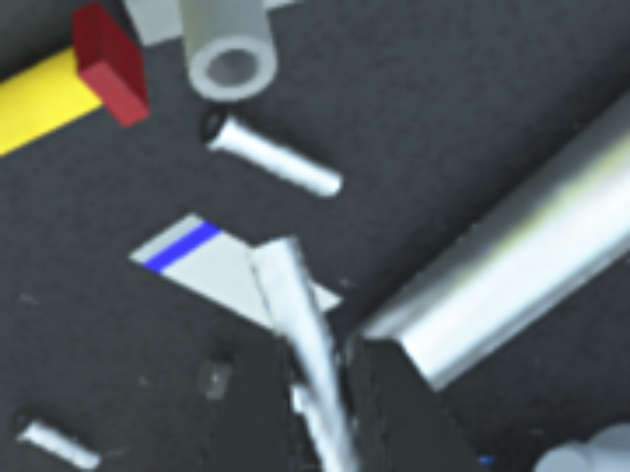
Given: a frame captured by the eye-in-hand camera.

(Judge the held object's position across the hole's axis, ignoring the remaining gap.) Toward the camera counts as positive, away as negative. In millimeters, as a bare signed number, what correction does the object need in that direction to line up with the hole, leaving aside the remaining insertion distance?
2.0

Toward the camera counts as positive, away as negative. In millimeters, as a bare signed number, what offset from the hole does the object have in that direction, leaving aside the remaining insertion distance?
-2.0

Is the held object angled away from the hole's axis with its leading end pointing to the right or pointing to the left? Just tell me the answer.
left

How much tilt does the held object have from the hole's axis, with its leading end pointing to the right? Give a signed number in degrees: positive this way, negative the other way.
-9.0

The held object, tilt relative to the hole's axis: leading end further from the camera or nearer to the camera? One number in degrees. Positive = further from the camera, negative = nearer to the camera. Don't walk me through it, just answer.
-32.9

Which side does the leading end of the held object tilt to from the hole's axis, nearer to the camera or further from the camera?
nearer
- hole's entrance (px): (233, 70)
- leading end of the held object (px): (269, 244)
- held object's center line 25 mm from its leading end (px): (340, 436)
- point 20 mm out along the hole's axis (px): (254, 179)
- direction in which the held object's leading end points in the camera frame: [-0.33, -0.94, 0.10]
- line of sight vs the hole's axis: 45.0 deg
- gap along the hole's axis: 2.92 cm
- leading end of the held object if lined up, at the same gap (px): (265, 236)
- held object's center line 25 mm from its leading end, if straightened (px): (305, 426)
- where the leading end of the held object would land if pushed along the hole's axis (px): (237, 79)
